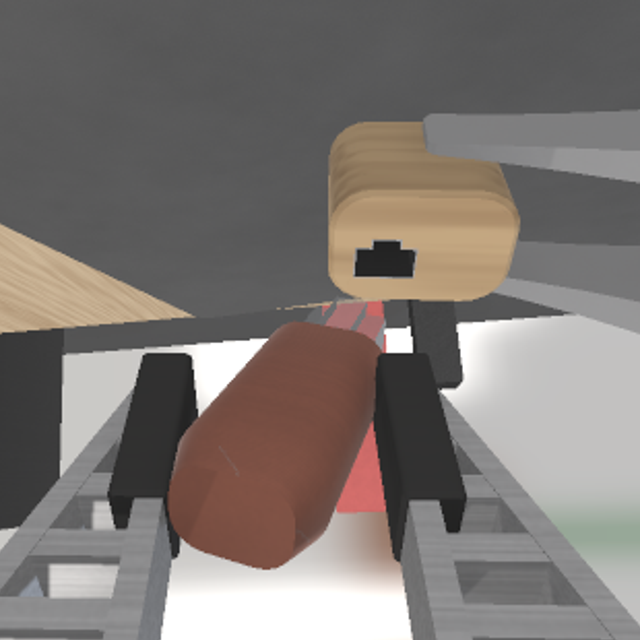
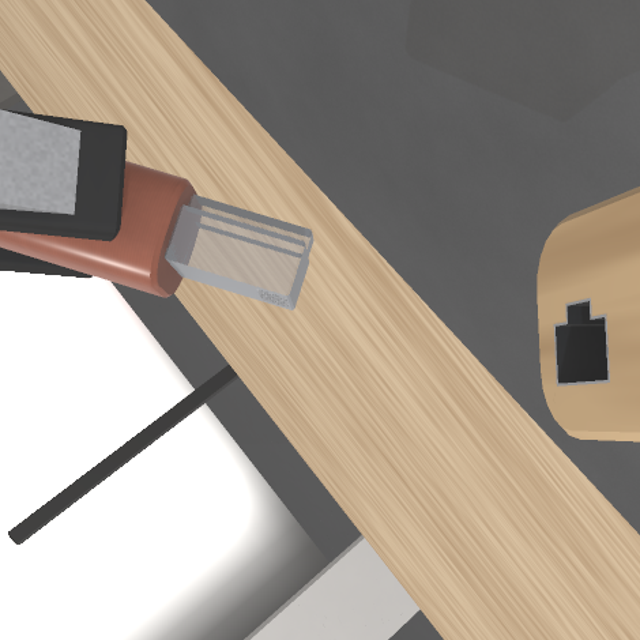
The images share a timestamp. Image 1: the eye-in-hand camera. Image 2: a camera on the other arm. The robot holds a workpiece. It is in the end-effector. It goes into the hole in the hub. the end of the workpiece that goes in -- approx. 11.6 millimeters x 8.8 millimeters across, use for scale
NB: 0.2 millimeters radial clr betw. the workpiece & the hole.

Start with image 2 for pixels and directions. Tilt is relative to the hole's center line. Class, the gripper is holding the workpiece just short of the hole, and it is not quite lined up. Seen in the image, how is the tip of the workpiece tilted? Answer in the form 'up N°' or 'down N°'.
down 17°
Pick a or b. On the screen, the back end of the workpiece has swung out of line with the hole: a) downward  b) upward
b
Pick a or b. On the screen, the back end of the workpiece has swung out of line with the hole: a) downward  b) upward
b
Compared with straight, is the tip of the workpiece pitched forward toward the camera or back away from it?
The tip is pitched forward toward the camera.
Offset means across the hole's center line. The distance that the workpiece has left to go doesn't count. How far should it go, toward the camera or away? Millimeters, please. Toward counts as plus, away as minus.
+9.5 mm
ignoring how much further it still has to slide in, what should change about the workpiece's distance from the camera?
make it closer
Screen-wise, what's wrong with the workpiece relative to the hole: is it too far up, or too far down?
It's too far up on the screen.
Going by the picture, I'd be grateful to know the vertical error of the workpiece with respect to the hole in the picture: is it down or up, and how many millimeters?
Up, 8.8 mm
